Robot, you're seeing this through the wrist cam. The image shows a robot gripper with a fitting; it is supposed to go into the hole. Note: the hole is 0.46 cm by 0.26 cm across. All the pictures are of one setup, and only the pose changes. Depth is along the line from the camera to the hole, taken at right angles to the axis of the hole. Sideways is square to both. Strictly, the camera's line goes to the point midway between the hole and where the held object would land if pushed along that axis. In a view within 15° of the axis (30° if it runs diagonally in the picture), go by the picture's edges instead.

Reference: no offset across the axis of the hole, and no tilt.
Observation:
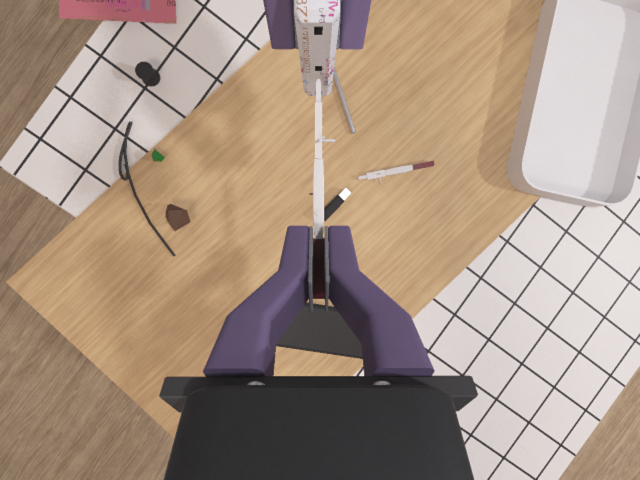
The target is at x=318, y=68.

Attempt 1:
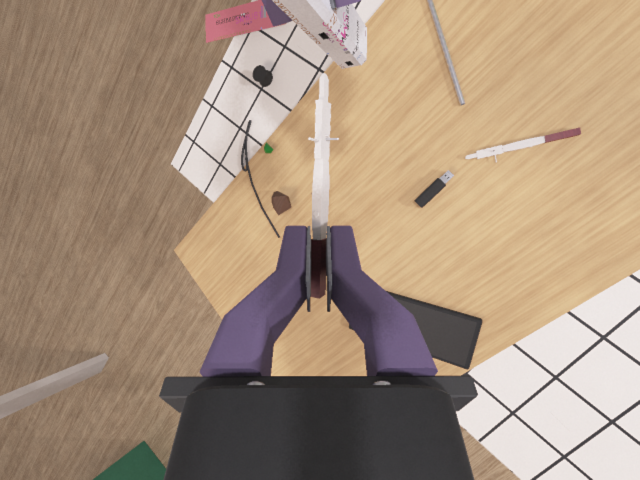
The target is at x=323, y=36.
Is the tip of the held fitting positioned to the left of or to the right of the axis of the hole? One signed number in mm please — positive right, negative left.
0.1

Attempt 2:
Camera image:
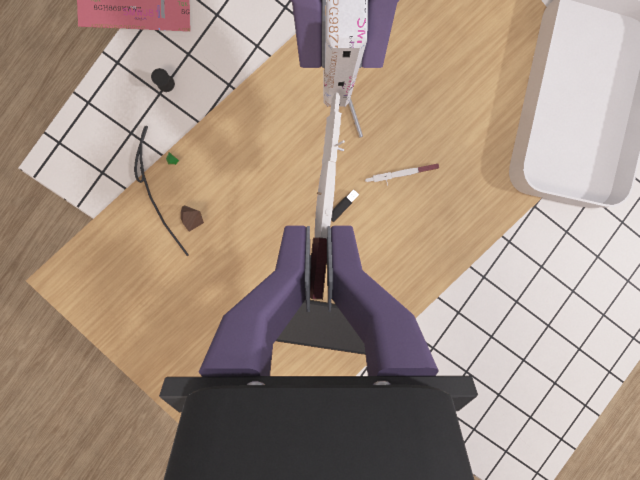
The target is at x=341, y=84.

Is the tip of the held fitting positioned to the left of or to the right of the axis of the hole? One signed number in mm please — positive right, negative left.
-2.2

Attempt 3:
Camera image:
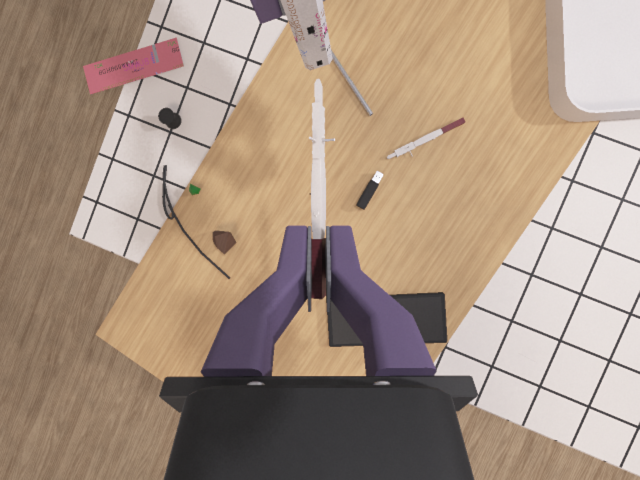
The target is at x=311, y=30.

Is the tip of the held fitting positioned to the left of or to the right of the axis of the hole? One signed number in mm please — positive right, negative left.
-1.9

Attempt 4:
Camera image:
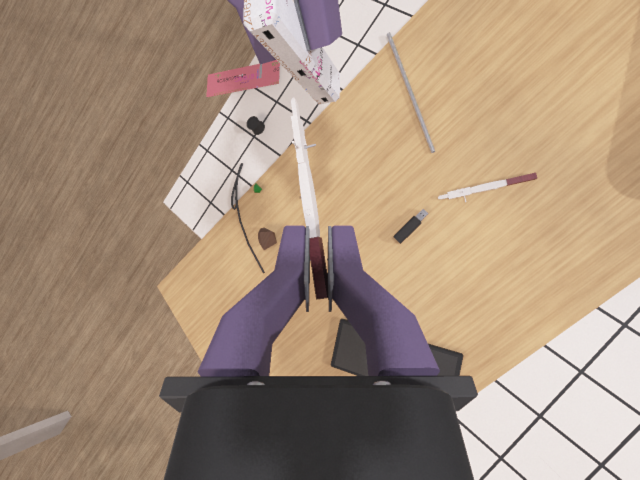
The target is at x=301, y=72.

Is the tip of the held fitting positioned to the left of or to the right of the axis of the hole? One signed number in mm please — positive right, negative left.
-3.4

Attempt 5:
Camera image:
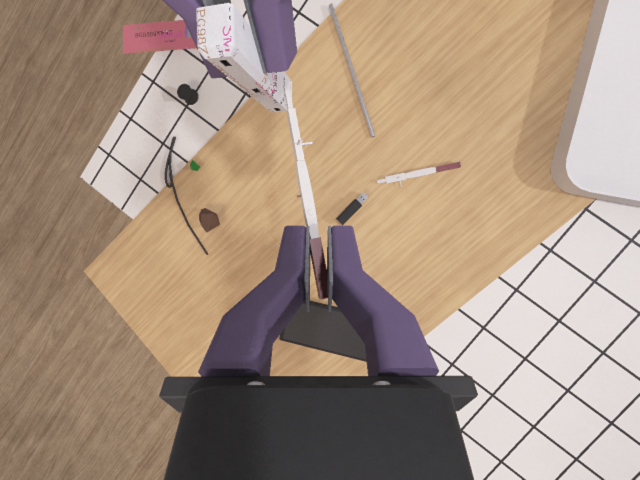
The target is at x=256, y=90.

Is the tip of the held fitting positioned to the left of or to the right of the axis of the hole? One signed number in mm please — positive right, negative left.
13.6

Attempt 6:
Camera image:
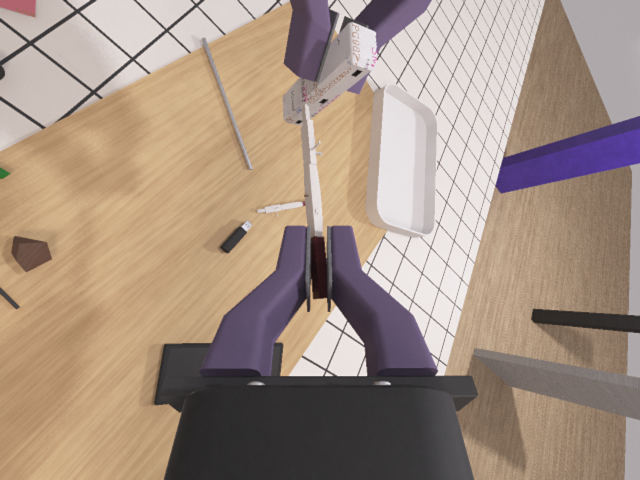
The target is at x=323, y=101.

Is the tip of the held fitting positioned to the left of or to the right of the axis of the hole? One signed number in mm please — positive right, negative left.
-9.4

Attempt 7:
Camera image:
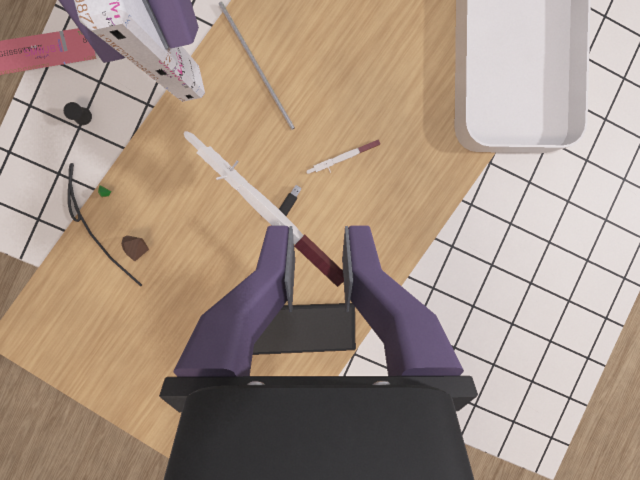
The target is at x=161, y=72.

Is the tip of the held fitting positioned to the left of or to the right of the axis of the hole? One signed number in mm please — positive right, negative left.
3.8
